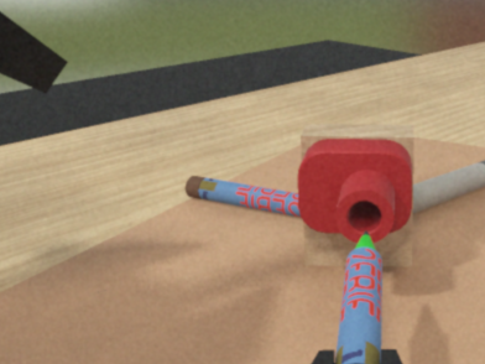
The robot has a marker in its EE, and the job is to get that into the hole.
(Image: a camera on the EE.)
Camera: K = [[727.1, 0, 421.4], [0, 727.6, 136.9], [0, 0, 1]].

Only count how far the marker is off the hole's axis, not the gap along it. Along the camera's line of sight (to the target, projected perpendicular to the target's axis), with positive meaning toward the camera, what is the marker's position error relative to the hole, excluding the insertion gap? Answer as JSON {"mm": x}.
{"mm": -1}
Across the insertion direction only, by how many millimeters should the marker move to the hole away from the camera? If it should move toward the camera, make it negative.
-1 mm
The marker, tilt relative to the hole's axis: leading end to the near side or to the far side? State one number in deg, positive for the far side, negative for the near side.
-1
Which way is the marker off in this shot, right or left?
It's off to the right.
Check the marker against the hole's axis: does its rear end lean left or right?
right
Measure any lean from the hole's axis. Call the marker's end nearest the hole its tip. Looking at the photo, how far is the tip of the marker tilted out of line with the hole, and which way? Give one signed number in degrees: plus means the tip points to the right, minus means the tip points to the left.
-2°
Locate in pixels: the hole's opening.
(364, 217)
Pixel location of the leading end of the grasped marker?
(366, 232)
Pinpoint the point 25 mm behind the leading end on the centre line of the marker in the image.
(364, 263)
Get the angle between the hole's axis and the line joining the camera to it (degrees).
23
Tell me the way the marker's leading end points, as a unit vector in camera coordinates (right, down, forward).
[-0.05, -0.31, 0.95]
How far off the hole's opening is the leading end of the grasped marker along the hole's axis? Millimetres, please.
10 mm
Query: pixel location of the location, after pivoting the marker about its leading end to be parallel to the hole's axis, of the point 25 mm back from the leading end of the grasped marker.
(362, 262)
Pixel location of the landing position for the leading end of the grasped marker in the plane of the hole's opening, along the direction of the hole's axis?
(367, 221)
